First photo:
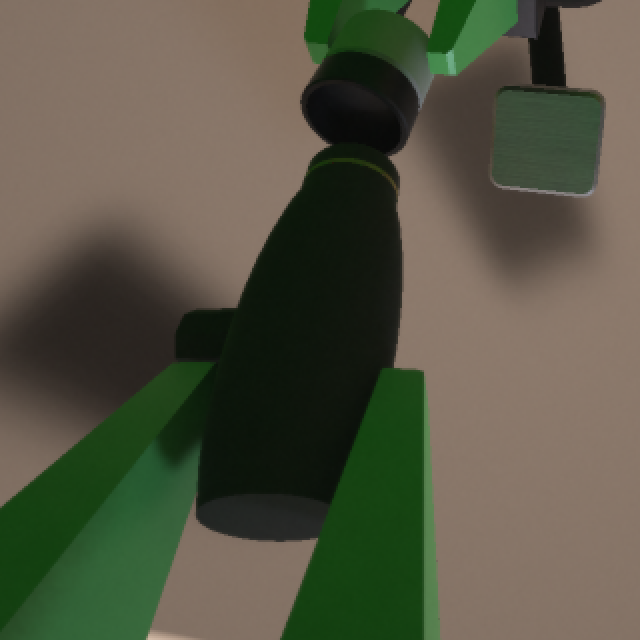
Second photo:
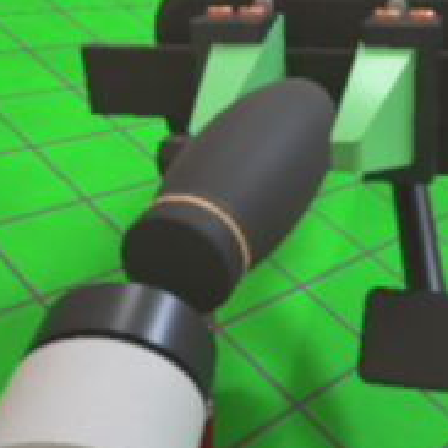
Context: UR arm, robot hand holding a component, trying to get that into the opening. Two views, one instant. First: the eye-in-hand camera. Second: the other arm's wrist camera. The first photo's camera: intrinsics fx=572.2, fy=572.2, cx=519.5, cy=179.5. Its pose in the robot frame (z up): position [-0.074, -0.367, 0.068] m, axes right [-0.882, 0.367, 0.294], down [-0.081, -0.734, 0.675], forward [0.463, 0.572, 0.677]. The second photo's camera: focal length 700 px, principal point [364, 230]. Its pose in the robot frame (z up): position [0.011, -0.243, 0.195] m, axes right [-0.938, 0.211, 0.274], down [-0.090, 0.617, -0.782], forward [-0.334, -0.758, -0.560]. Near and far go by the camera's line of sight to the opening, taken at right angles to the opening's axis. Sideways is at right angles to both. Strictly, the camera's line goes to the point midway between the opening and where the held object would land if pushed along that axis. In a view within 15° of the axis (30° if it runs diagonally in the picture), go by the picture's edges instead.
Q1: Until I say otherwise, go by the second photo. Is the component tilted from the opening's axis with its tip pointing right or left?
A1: Left
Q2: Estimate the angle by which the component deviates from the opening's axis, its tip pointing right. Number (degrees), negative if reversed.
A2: -14
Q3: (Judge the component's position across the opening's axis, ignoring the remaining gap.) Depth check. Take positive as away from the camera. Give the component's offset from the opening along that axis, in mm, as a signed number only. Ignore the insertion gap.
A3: -4
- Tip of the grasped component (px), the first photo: [355, 175]
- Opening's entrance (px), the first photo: [354, 122]
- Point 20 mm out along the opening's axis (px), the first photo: [313, 200]
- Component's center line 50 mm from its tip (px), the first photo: [289, 450]
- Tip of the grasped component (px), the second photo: [174, 269]
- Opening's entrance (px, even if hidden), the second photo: [131, 344]
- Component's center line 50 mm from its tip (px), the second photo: [288, 130]
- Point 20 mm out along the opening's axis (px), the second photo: [167, 246]
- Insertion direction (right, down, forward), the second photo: [0.00, 0.60, -0.80]
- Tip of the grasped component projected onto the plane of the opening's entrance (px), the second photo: [155, 327]
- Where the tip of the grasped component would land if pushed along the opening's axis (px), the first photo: [374, 134]
